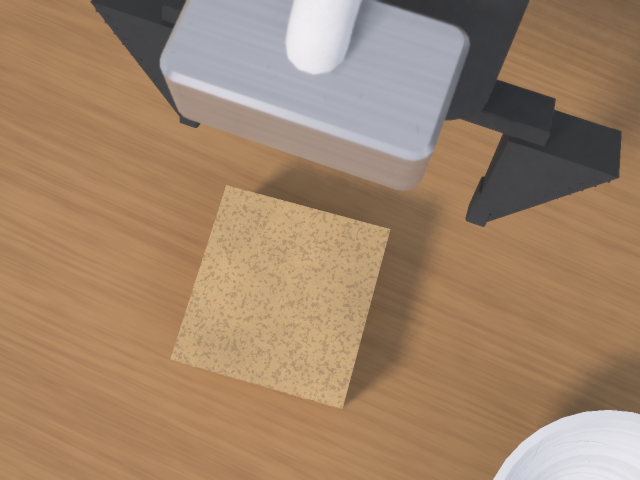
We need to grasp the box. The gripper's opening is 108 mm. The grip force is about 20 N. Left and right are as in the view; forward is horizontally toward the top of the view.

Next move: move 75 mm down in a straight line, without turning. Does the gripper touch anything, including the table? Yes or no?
Yes
